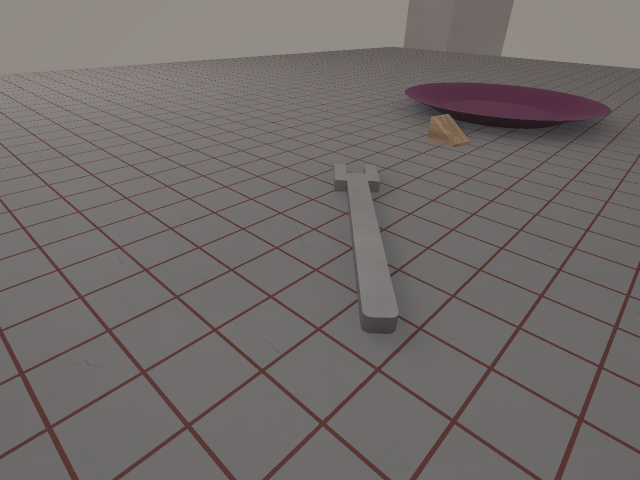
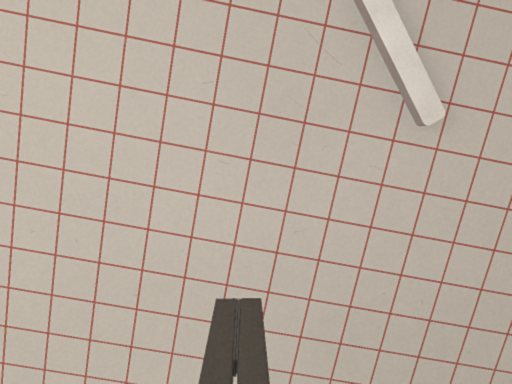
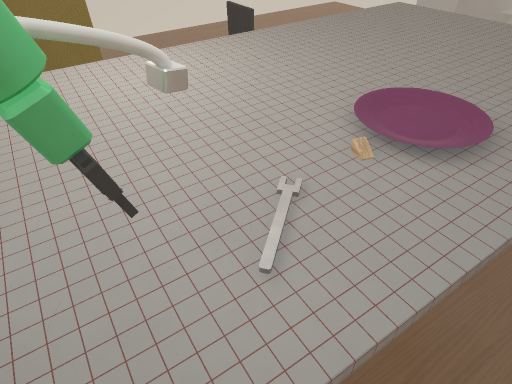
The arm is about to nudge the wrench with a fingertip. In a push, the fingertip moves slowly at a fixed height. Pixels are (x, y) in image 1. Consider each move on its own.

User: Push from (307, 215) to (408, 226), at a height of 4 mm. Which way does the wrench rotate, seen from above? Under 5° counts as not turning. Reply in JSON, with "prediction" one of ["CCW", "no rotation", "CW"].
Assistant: {"prediction": "CCW"}

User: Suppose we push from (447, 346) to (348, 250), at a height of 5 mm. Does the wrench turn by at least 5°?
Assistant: Yes

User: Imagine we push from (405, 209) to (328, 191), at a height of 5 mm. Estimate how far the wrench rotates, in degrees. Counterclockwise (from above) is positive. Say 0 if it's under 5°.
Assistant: 21

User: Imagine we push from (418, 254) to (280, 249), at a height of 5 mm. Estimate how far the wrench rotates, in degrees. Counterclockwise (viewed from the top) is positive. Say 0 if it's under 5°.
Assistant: -36

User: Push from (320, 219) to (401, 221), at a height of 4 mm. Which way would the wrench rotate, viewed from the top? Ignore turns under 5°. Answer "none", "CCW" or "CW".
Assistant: CCW
